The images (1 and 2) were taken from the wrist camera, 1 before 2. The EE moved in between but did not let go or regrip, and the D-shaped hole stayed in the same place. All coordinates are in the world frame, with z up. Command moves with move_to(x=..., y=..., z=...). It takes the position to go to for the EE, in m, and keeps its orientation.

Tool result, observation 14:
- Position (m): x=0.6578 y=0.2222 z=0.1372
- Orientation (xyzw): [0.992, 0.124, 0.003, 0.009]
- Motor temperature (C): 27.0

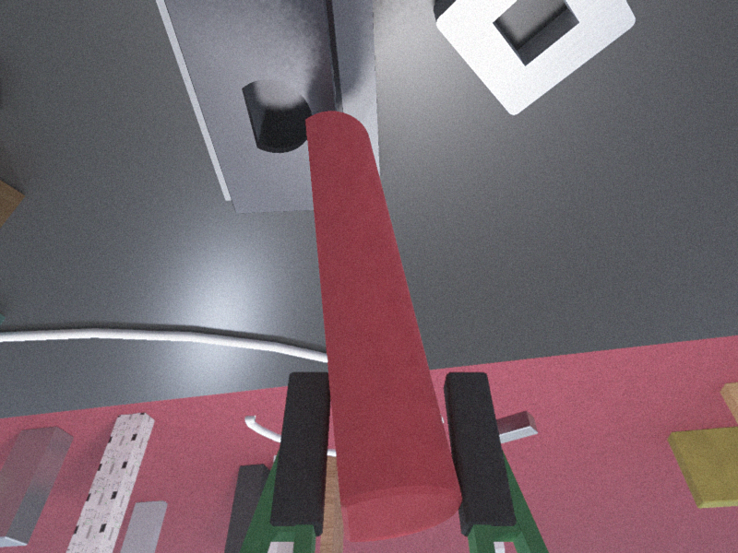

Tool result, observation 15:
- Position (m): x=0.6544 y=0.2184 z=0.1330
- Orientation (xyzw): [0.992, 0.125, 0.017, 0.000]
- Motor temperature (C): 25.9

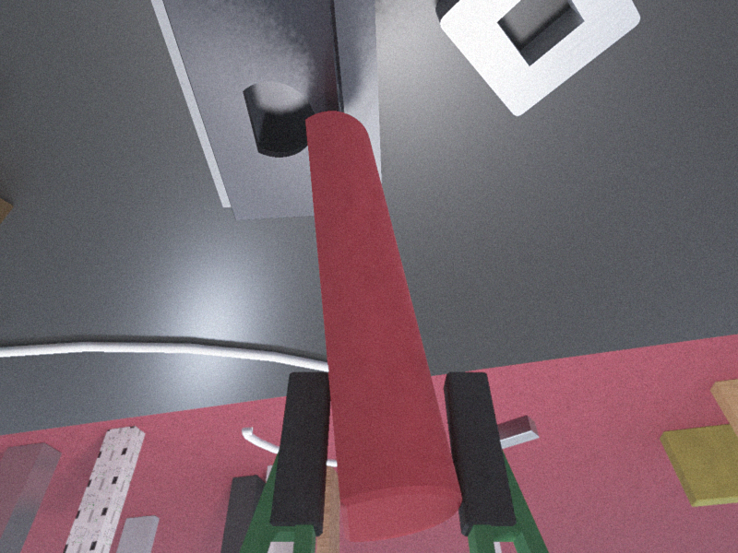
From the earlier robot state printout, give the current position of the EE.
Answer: x=0.6544 y=0.2184 z=0.1330

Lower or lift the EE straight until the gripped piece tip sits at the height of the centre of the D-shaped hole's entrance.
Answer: move_to(x=0.6544, y=0.2184, z=0.1277)

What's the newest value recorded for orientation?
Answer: [0.992, 0.125, 0.017, 0.000]
